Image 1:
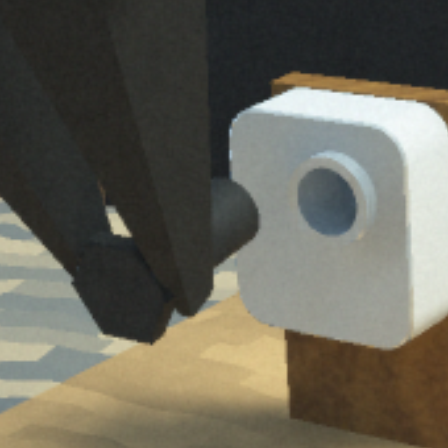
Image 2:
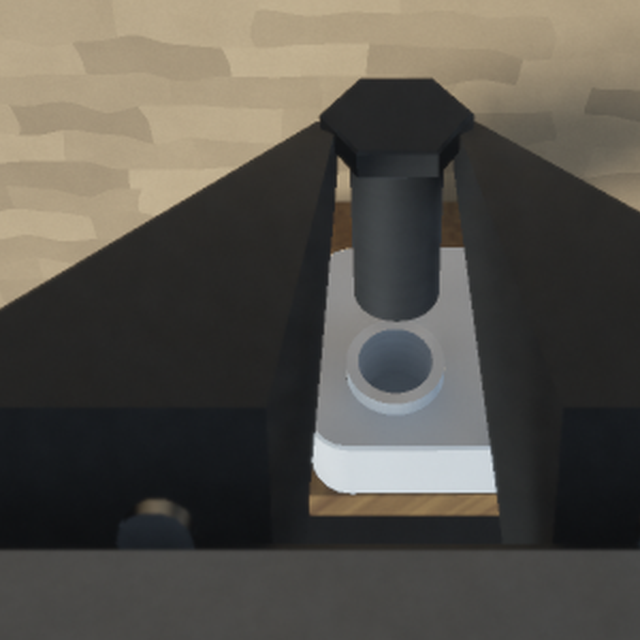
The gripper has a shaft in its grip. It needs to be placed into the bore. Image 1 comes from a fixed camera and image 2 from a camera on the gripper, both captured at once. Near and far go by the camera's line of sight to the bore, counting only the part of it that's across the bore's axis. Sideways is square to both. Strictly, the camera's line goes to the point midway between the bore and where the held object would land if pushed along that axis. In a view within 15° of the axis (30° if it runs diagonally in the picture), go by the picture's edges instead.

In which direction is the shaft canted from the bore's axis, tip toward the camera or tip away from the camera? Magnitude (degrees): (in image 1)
Toward, 4°
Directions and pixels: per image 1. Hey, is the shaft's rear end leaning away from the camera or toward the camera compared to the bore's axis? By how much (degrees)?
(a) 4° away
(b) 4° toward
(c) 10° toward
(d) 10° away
a
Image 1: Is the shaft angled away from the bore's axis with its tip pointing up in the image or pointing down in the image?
Up
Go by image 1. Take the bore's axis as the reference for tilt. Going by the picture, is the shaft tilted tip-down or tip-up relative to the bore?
tip-up
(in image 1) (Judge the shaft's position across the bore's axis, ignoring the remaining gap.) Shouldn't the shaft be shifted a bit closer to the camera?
No
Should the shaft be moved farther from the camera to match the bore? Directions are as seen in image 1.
Yes
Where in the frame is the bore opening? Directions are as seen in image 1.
[326, 202]
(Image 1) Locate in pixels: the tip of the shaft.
[229, 210]
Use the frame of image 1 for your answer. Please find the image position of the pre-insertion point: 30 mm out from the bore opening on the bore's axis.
[254, 239]
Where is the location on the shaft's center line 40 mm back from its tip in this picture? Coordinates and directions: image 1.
[120, 291]
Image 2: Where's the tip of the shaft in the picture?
[396, 290]
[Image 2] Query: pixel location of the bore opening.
[395, 360]
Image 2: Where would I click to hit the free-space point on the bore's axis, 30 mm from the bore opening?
[395, 278]
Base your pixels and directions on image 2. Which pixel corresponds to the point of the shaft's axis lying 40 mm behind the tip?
[396, 116]
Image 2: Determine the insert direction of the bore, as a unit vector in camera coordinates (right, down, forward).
[0.01, 0.71, 0.70]
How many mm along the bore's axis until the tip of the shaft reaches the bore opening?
38.4 mm
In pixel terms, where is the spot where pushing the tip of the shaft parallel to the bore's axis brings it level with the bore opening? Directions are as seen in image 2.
[396, 397]
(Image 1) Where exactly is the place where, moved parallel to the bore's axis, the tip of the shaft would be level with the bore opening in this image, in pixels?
[324, 164]
